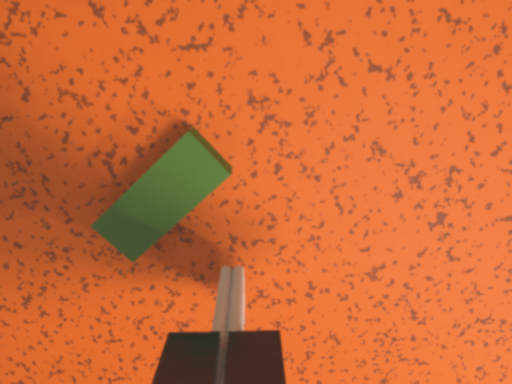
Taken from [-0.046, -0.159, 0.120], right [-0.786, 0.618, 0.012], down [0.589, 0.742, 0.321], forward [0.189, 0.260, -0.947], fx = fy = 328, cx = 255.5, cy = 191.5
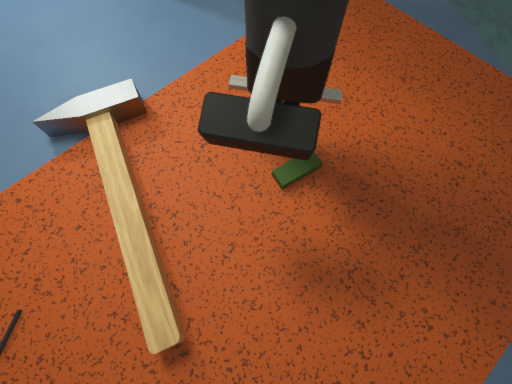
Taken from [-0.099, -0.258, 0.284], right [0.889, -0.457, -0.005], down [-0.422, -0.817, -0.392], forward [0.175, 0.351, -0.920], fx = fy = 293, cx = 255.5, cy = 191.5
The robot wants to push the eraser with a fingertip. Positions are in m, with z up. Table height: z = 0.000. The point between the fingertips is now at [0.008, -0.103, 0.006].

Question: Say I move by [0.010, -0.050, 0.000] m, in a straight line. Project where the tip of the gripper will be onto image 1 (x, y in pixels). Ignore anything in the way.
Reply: [128, 209]

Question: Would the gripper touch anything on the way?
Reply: Yes
